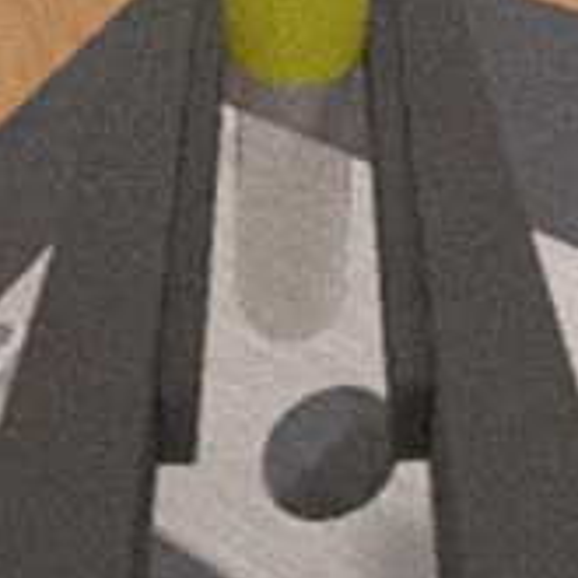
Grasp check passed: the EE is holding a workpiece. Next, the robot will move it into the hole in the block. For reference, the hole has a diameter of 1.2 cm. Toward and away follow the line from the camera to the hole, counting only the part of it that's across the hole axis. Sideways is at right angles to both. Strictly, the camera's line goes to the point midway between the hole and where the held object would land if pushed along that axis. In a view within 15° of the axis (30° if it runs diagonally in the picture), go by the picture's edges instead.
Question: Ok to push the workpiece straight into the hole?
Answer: Not yet. Tilt the workpiece's rear end 19° to the left and 4° toward the viewer, pivoting on its lower end. Then push it straight in.
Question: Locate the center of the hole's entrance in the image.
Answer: [331, 450]
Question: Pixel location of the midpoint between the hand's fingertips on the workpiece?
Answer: [295, 21]
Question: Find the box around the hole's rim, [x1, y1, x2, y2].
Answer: [260, 385, 402, 521]
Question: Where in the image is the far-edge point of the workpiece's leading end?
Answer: [282, 309]
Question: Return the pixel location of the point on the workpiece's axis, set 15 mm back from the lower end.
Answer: [293, 162]
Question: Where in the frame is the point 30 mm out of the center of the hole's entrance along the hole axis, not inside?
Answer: [222, 195]
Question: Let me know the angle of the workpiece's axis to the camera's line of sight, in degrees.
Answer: 49
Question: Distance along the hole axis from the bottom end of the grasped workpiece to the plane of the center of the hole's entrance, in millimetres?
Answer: 14.8 mm
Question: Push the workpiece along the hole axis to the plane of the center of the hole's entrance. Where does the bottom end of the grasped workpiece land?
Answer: [340, 444]
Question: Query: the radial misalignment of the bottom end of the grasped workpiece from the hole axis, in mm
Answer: 0.9
